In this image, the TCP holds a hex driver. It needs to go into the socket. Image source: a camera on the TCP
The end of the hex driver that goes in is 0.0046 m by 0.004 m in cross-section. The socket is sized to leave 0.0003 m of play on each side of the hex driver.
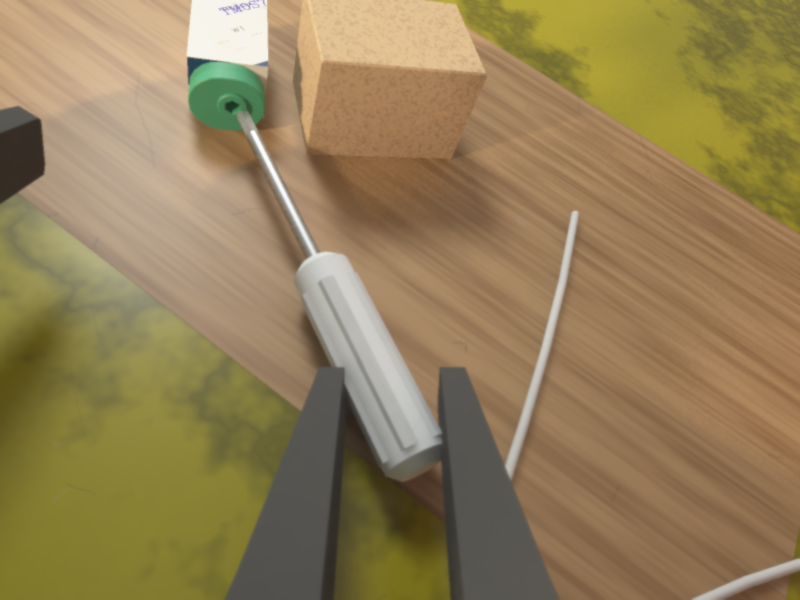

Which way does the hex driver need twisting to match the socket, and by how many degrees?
Clockwise, 14°
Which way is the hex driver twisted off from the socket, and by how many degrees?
Counterclockwise, 14°
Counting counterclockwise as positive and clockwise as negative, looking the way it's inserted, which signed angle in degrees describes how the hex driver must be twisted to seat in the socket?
-14°
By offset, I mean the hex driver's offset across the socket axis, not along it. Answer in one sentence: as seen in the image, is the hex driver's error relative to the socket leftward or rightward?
Its error is rightward.
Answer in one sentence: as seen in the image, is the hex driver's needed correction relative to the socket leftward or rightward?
Its needed correction is leftward.
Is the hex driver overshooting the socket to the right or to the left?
right
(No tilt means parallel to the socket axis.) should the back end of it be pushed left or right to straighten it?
left
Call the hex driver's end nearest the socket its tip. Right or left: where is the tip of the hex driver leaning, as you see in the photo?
left
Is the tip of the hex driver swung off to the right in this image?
No.
